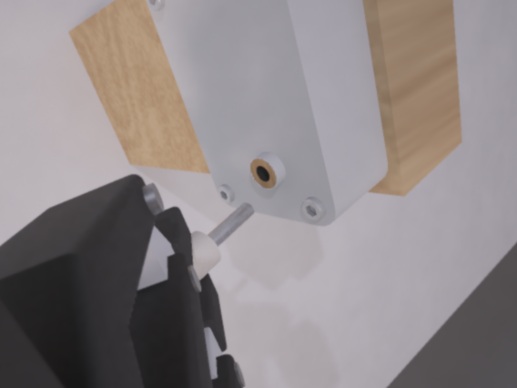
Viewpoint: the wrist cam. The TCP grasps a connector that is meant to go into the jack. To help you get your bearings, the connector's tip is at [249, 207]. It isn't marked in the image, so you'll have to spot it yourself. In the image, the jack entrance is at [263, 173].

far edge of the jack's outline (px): [258, 177]
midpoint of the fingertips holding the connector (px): [169, 264]
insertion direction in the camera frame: [0.75, -0.53, 0.40]
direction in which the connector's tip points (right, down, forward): [0.67, -0.56, 0.49]
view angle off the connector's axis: 52 deg
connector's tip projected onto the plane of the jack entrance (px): [256, 202]
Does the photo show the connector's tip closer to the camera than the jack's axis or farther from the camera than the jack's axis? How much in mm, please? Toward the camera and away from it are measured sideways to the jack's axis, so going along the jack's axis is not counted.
farther, 10 mm
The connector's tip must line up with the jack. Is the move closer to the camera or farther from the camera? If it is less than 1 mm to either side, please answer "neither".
closer
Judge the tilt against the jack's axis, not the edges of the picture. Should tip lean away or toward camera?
toward
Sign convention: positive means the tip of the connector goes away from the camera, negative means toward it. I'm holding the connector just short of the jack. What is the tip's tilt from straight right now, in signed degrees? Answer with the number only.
6
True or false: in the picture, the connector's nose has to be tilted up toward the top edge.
False
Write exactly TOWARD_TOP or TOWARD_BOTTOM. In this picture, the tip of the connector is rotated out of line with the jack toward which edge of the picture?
TOWARD_TOP
